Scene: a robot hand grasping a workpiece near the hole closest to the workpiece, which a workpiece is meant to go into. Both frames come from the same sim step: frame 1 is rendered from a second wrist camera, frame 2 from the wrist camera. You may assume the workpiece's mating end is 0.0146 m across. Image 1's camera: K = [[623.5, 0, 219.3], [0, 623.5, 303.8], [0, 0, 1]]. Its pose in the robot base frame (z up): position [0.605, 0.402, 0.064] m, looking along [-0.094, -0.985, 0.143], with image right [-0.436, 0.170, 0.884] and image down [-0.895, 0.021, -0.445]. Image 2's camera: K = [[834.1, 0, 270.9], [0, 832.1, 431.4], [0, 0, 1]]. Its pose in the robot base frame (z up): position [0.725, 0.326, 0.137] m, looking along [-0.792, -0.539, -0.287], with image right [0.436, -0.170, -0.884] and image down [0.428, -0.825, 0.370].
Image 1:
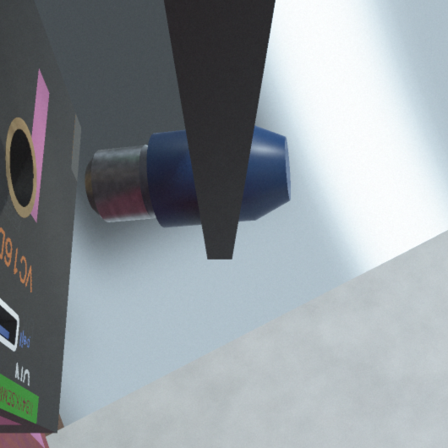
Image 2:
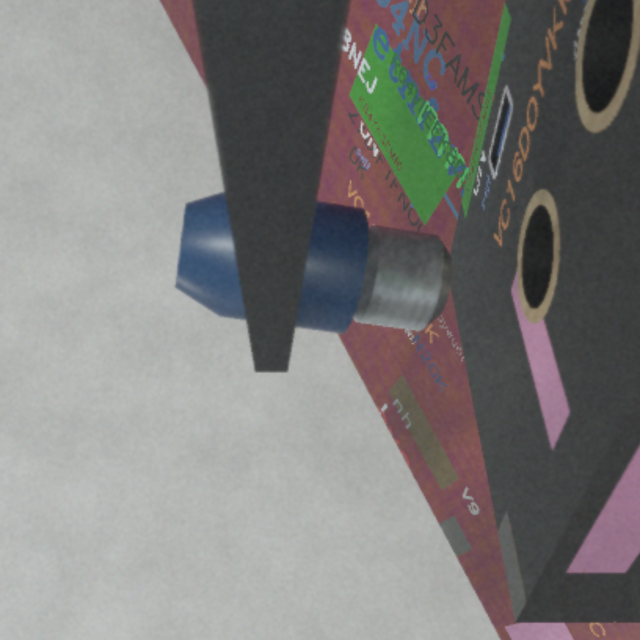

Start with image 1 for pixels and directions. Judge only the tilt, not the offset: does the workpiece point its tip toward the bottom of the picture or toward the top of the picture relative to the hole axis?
Down
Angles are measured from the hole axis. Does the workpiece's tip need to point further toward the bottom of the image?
No
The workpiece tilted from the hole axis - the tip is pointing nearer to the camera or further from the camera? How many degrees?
Further, 10 degrees
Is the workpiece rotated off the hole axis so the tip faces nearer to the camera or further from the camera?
Further
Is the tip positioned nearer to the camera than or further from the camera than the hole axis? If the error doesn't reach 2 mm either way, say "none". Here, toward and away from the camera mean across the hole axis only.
Further
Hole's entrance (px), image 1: [22, 168]
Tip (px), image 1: [94, 187]
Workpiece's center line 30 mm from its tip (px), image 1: [239, 173]
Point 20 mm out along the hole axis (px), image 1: [124, 168]
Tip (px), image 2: [439, 285]
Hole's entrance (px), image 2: [536, 257]
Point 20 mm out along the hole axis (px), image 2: [399, 257]
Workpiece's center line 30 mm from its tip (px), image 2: [245, 255]
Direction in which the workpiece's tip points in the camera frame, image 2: [0.98, 0.12, 0.15]
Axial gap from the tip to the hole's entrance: 13 mm
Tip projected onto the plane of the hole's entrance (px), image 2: [525, 285]
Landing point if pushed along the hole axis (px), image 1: [30, 187]
